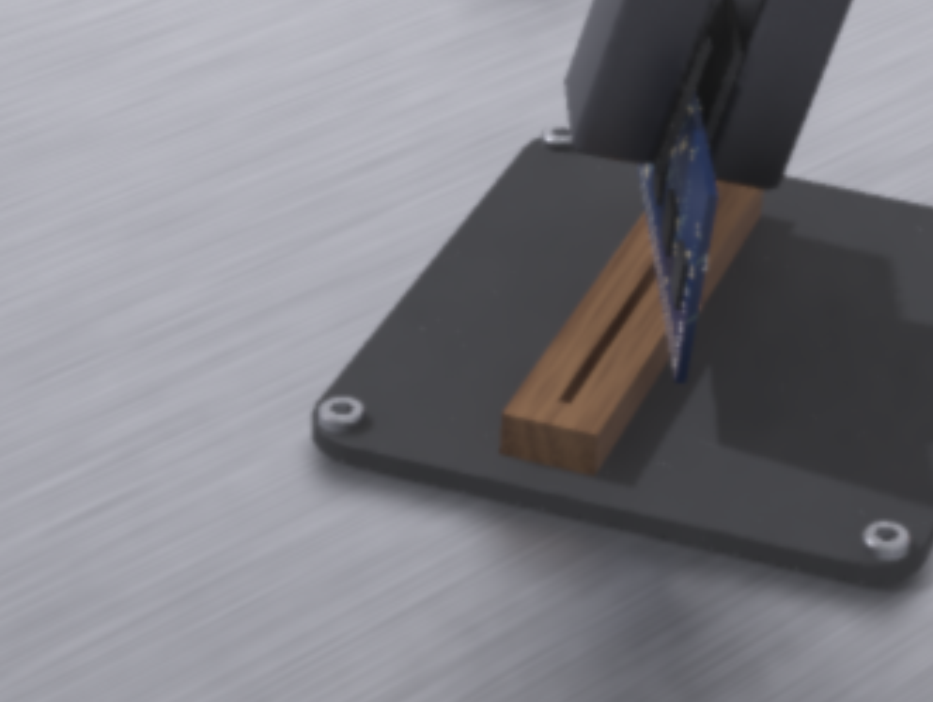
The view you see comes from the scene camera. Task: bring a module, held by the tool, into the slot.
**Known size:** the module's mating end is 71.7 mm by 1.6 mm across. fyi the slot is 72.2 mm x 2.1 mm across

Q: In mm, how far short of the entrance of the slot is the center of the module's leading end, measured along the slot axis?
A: 3.7 mm
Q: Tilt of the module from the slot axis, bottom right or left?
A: Left
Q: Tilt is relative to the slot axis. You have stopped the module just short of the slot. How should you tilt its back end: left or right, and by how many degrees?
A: Left, 4.0°
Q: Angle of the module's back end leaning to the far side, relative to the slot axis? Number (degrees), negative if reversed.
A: -3.6
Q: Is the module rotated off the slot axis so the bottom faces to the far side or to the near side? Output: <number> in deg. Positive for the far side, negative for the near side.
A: +3.6
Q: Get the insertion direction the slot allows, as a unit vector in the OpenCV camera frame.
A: [-0.10, 0.92, 0.37]
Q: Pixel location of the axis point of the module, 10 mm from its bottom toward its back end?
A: (665, 195)
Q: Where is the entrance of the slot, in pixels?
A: (642, 287)
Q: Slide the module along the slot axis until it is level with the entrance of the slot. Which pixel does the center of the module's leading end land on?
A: (654, 269)
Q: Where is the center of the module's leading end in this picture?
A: (656, 248)
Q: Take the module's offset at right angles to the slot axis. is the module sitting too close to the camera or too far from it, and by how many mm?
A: too far from the camera, 5.9 mm
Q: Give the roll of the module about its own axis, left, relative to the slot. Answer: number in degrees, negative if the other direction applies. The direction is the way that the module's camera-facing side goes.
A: -24.4
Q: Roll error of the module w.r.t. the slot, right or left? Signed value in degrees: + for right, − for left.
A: +24.4
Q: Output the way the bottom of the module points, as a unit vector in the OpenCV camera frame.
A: [-0.17, 0.89, 0.42]
